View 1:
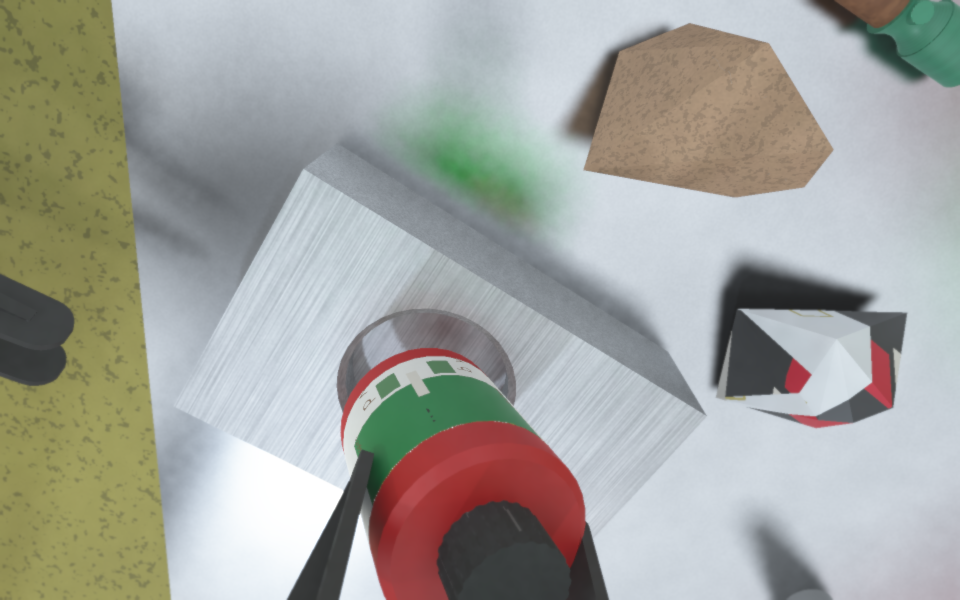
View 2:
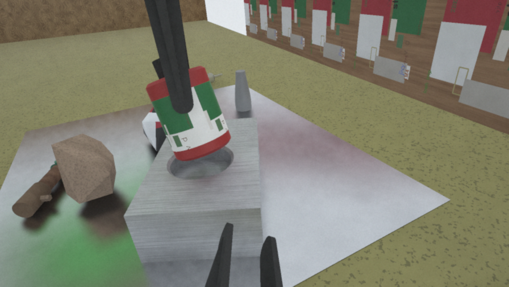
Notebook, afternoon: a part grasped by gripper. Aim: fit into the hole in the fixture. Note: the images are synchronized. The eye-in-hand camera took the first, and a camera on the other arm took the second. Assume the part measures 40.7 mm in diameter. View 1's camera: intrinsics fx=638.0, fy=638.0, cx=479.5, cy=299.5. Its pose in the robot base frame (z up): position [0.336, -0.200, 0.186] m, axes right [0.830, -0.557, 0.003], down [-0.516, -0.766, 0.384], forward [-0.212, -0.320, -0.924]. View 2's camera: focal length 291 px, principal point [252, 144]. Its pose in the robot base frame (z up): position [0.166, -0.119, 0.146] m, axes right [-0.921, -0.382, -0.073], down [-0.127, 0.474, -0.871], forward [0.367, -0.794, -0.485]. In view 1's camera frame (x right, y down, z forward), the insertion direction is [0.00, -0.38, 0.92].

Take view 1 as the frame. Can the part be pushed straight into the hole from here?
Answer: No. Swing the part's back end 18° left and 9° away from the camera, pivoting on its leading end. Shift the part 4.2 mm toward the camera. Then slide it straight in.
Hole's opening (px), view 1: [426, 390]
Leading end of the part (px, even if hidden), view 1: [419, 419]
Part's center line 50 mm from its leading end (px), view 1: [483, 537]
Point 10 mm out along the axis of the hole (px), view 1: [423, 411]
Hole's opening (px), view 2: [200, 159]
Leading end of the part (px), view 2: [204, 149]
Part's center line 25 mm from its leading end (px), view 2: [191, 116]
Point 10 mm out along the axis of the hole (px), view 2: [198, 147]
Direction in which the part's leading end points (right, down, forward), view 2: [0.33, 0.91, 0.26]
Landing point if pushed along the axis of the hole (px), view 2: [206, 158]
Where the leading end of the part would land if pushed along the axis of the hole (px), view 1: [421, 403]
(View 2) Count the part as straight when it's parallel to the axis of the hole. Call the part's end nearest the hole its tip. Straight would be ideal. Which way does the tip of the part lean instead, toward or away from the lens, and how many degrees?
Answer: Toward the lens, 16°
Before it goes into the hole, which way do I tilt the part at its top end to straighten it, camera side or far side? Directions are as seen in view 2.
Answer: Camera side
